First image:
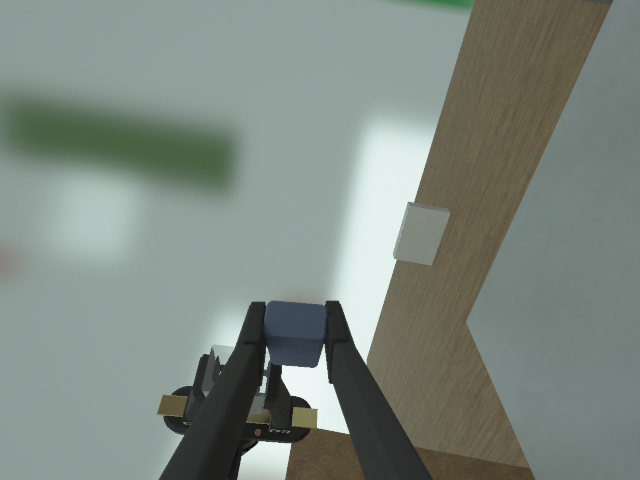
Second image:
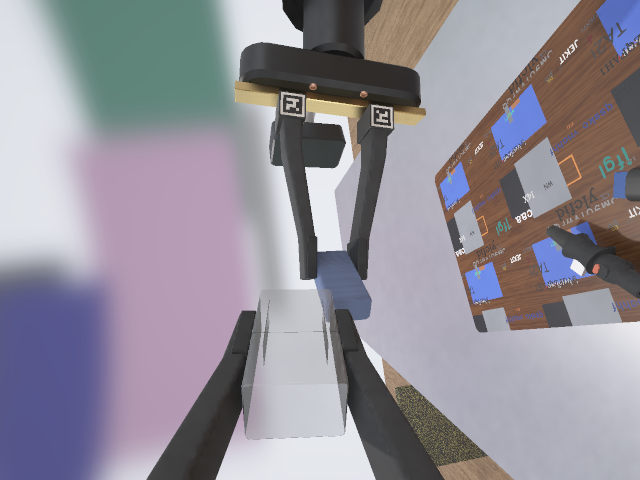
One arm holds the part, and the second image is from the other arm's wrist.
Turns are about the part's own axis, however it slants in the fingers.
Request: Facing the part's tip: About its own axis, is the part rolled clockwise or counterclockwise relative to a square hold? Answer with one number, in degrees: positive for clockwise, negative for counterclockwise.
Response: -5.9
